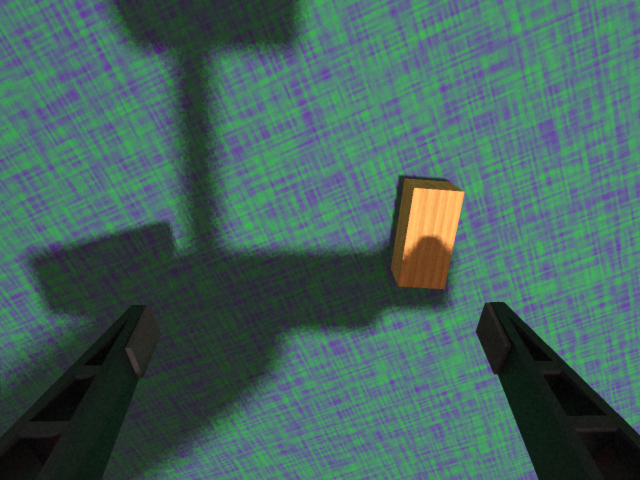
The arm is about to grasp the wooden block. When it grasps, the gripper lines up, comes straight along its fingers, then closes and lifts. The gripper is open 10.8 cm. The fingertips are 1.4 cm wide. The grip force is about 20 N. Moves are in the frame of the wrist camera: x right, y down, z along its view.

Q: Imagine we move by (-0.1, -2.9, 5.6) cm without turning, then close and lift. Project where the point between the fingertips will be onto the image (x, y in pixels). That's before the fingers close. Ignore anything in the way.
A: (315, 234)

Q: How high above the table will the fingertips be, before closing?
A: 0.9 cm

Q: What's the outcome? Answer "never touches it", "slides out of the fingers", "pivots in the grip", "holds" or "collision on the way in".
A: collision on the way in
